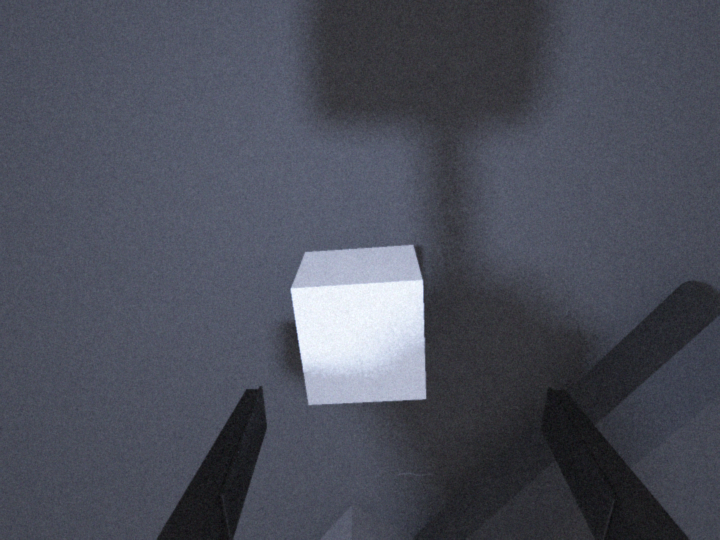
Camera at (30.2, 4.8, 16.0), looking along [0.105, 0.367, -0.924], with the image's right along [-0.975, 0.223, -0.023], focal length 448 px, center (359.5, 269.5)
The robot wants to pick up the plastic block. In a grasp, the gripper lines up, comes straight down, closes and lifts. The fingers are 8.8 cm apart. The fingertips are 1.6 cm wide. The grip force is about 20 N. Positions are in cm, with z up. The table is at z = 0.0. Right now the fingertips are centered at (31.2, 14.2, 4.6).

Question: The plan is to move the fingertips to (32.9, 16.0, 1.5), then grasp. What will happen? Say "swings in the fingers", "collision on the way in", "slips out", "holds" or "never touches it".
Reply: never touches it
